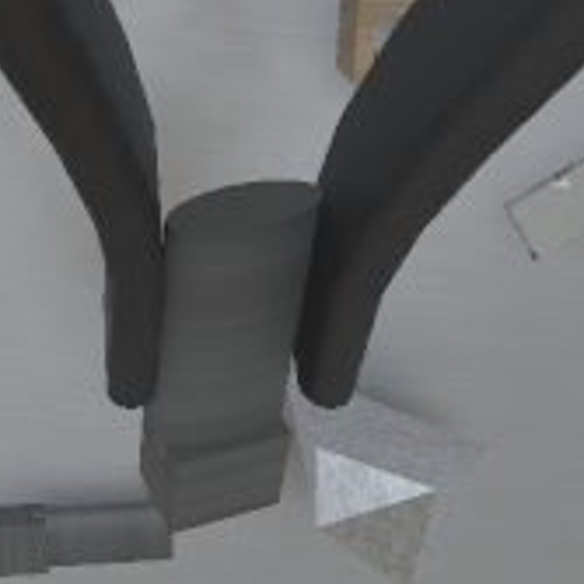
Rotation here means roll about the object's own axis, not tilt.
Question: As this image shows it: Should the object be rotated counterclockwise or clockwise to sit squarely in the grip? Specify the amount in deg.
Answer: 19° clockwise

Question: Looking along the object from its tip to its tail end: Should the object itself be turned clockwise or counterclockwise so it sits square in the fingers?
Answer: Counterclockwise

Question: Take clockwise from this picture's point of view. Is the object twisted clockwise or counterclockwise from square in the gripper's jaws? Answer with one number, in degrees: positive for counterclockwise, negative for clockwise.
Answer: 19

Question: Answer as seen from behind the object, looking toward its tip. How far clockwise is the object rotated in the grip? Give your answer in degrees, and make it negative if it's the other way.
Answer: -19
